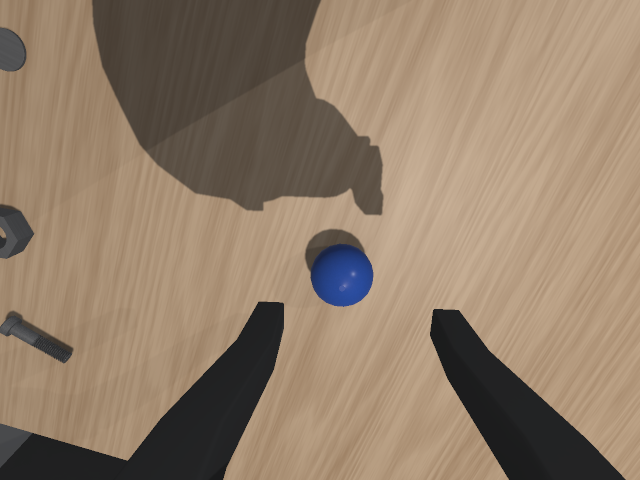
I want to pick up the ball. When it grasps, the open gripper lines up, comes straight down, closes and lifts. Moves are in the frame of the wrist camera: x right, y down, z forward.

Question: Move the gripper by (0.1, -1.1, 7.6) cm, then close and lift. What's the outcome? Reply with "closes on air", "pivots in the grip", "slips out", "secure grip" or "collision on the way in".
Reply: secure grip

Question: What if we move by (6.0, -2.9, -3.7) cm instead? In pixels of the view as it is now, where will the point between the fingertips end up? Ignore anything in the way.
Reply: (586, 240)

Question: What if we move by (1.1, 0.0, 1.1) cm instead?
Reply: (383, 314)

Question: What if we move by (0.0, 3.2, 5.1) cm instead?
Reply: (347, 364)

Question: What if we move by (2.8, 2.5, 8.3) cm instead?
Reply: (392, 334)

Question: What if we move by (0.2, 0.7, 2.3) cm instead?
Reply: (357, 324)

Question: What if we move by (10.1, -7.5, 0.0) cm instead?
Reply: (633, 114)

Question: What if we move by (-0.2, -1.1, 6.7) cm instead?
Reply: (341, 274)
